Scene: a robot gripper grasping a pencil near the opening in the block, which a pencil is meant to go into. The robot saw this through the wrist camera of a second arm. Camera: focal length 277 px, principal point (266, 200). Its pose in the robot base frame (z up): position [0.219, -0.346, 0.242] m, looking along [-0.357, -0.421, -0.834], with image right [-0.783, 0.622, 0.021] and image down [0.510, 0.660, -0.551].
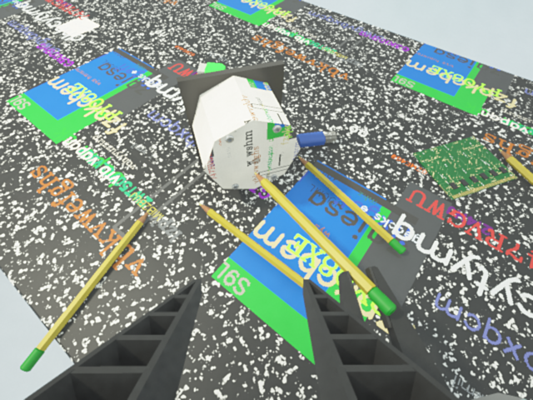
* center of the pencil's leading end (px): (254, 172)
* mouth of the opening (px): (256, 161)
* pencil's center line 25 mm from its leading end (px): (269, 187)
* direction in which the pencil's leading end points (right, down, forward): [-0.52, -0.57, 0.63]
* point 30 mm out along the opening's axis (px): (266, 187)
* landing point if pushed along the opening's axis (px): (250, 162)
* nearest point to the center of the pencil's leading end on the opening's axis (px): (260, 171)
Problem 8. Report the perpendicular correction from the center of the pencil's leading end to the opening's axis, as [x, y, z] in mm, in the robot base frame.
[-4.8, 1.8, -0.4]
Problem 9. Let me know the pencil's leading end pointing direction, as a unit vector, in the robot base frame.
[-0.10, -0.97, -0.23]
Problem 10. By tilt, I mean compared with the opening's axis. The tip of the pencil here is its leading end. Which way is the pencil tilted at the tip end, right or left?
Left
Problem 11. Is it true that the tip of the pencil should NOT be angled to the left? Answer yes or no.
yes
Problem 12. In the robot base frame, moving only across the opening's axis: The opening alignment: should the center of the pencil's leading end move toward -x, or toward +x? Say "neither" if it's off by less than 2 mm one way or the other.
-x
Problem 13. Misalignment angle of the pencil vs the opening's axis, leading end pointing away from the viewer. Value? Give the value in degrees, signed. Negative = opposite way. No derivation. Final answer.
10
